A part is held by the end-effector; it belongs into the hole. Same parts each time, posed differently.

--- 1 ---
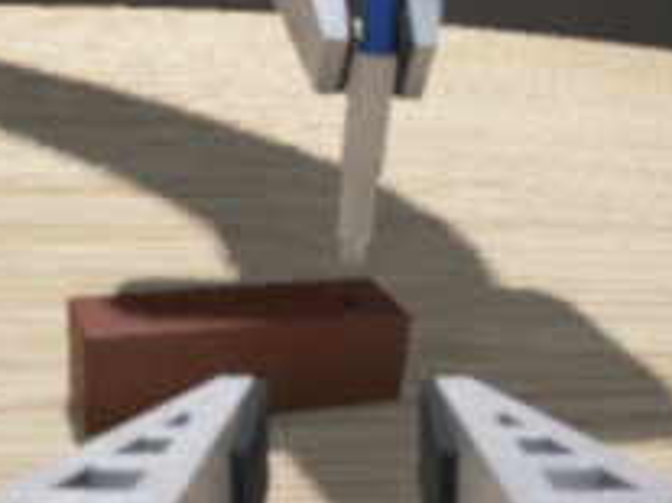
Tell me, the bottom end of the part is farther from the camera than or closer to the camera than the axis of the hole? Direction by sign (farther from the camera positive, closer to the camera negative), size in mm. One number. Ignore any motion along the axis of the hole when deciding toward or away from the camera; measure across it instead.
0

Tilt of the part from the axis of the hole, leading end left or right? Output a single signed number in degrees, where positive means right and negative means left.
0
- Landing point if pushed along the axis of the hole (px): (347, 301)

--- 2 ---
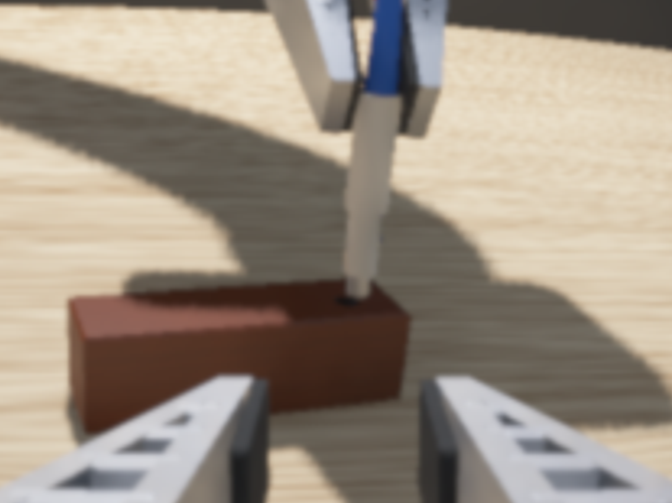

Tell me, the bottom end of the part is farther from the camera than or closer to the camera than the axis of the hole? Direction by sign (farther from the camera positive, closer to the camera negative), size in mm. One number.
1

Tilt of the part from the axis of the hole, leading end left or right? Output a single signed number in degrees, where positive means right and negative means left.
0
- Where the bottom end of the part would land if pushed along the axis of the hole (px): (356, 301)

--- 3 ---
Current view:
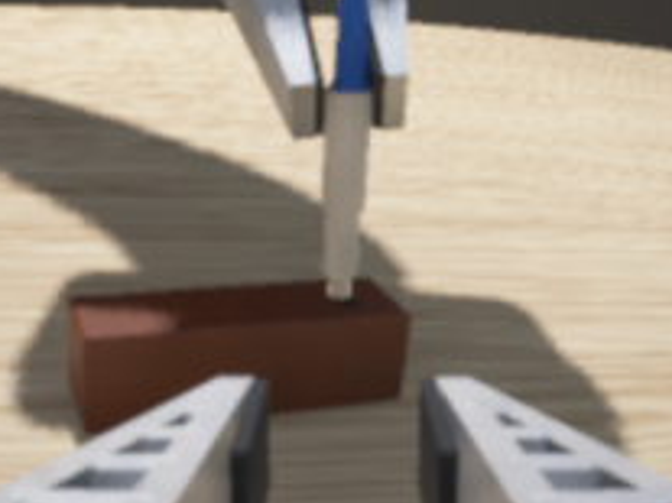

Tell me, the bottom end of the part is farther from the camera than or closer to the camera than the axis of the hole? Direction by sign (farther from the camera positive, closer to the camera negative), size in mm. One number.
-5

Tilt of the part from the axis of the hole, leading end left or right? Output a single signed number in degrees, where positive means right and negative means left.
3
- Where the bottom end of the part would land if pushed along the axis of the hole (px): (337, 308)

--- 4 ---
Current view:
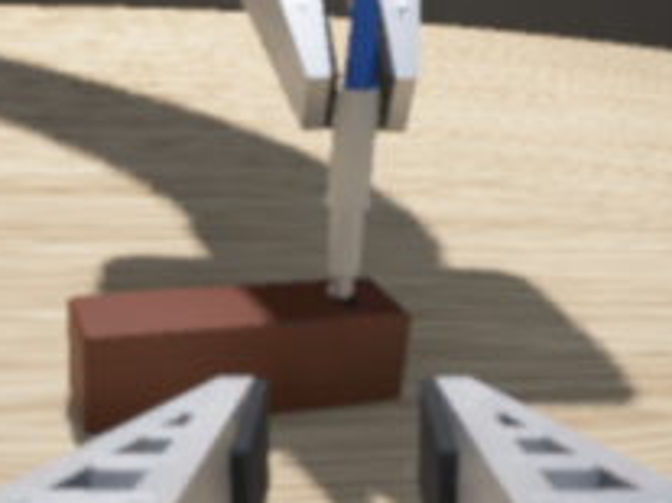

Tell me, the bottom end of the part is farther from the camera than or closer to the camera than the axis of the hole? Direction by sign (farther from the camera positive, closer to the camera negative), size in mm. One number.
0

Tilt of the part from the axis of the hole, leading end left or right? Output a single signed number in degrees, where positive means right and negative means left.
1
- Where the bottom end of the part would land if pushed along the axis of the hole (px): (339, 301)

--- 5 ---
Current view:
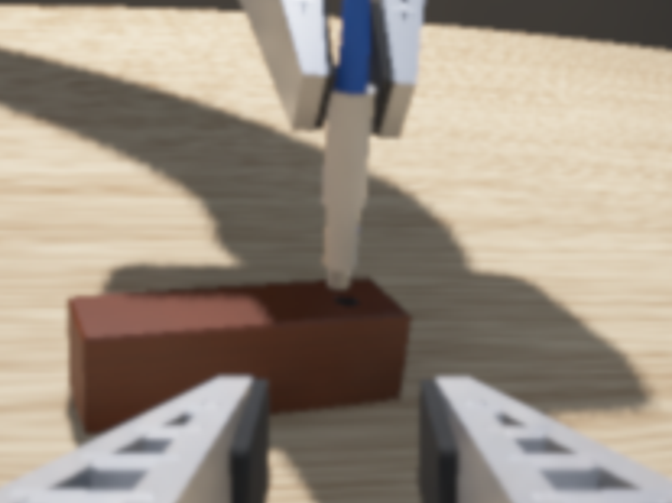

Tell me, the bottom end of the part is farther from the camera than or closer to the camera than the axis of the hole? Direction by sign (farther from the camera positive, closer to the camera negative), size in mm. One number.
2

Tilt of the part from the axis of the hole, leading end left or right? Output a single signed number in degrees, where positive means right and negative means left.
2
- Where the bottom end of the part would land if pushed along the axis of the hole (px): (337, 296)

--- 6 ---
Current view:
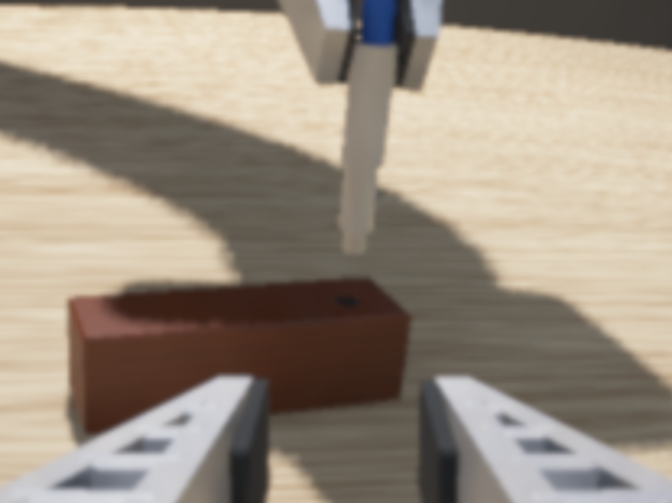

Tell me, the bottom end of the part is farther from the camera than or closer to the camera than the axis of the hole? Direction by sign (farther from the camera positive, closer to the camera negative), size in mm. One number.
0

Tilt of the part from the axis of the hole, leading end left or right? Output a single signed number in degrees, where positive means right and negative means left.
0
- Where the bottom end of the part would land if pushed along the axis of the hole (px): (347, 301)

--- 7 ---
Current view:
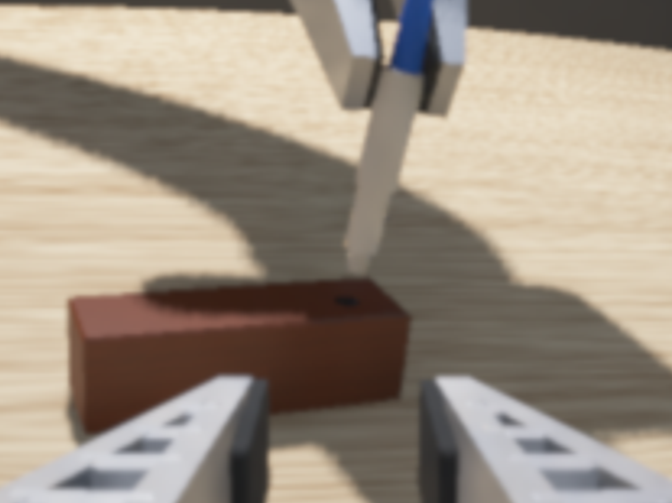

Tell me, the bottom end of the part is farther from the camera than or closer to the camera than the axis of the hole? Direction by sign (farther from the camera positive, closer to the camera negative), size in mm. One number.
1

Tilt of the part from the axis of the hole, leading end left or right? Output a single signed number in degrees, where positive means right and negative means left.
-7
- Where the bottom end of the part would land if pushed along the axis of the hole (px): (352, 300)
